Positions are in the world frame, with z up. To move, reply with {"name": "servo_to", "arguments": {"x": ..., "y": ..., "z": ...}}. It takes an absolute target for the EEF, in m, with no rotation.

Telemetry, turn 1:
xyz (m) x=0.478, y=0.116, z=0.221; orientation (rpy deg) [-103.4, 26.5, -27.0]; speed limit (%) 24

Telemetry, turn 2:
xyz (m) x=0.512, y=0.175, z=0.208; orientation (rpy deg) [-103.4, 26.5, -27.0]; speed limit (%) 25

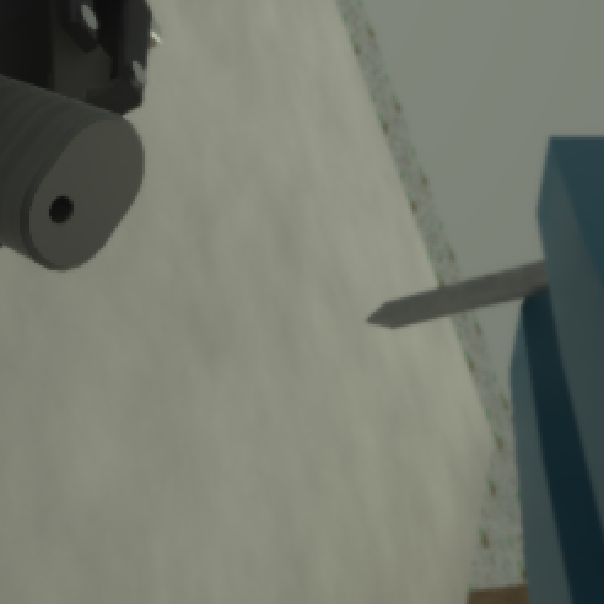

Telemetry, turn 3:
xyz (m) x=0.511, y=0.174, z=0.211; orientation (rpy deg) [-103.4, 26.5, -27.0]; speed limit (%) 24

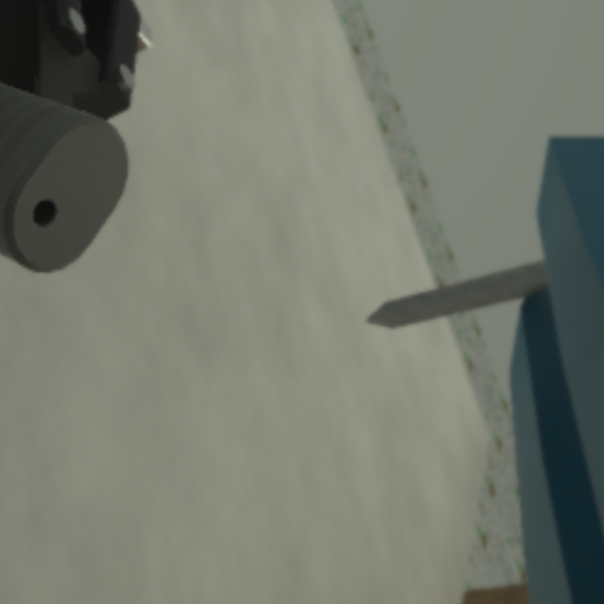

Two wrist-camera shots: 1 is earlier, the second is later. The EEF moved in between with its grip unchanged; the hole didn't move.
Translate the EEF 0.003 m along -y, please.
{"name": "servo_to", "arguments": {"x": 0.511, "y": 0.171, "z": 0.211}}
